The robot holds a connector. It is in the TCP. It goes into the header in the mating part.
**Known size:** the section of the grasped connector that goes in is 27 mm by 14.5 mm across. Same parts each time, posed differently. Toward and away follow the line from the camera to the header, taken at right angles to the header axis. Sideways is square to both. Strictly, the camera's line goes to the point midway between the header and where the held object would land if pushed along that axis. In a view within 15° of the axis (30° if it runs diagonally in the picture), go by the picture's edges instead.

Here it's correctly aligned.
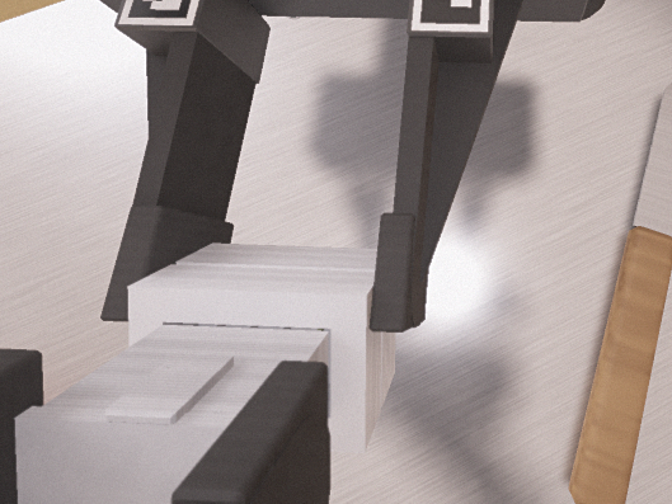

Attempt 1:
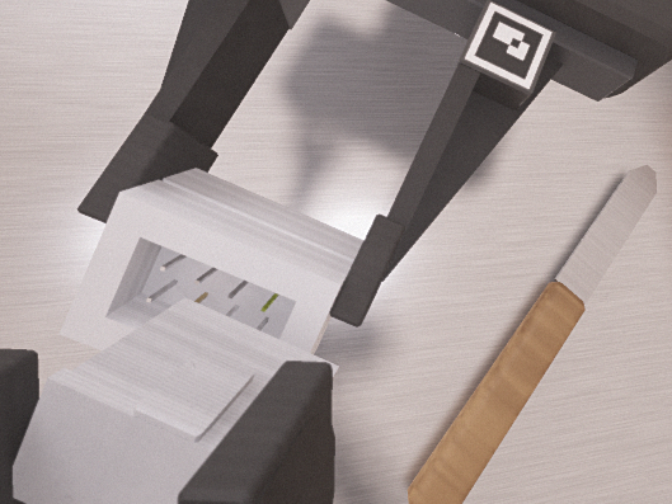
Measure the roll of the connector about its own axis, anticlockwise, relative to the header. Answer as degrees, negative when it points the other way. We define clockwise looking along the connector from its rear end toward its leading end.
+1
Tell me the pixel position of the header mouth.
[201, 309]

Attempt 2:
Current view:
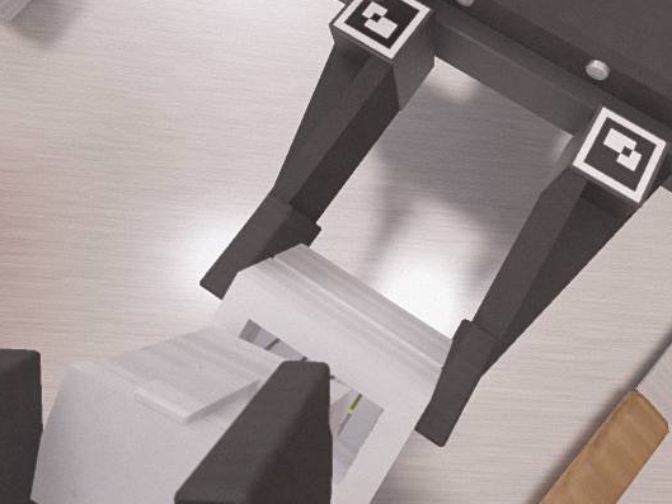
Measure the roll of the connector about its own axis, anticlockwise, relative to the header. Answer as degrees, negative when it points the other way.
+15
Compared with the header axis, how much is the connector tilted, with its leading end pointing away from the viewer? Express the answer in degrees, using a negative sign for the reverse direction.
+2
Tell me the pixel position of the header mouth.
[293, 401]

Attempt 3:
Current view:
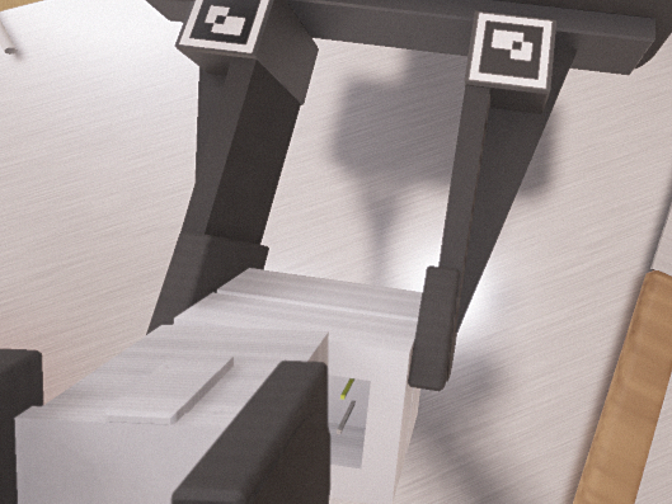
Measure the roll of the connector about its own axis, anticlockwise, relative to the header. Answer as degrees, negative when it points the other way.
+5
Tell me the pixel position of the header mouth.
[283, 412]

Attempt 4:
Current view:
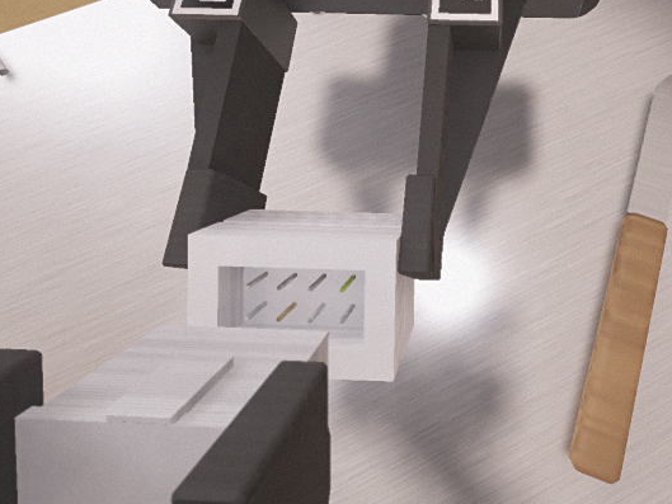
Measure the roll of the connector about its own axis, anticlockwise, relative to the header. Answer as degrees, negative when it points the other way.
0
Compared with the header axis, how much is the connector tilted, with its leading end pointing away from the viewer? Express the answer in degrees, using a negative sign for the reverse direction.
-2
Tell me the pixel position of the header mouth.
[290, 308]

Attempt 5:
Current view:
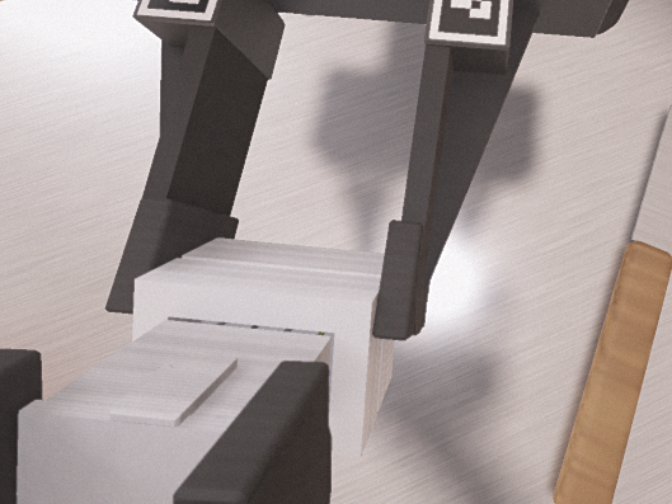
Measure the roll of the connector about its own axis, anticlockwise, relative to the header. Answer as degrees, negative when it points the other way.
0
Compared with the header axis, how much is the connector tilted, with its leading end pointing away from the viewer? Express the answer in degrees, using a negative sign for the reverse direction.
0
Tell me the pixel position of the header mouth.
[248, 369]

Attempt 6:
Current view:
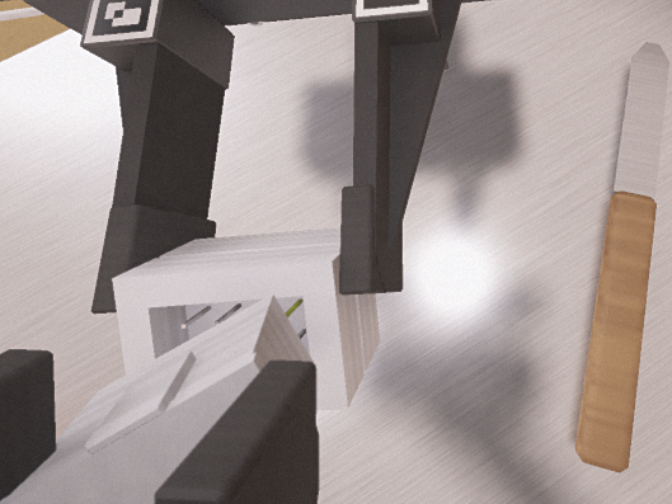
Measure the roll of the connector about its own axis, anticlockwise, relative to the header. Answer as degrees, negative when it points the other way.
+21
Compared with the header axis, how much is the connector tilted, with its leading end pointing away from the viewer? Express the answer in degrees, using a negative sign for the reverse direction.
+14
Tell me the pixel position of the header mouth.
[230, 343]

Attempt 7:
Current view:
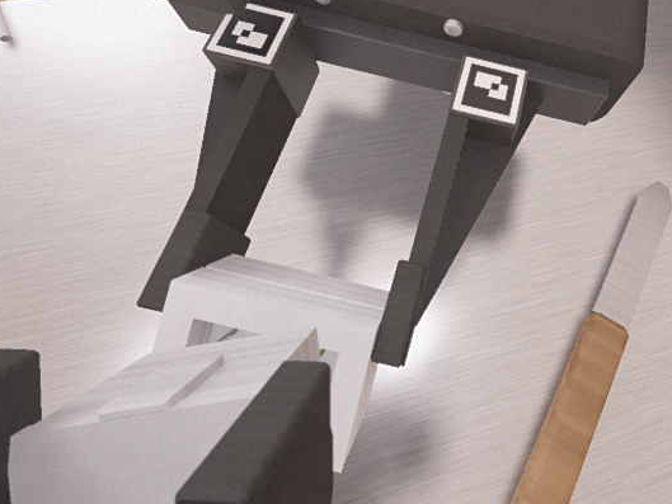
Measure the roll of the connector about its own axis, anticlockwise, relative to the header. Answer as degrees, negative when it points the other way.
+22
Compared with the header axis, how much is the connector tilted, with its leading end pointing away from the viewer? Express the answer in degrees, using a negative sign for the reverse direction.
0
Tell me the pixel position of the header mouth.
[255, 376]
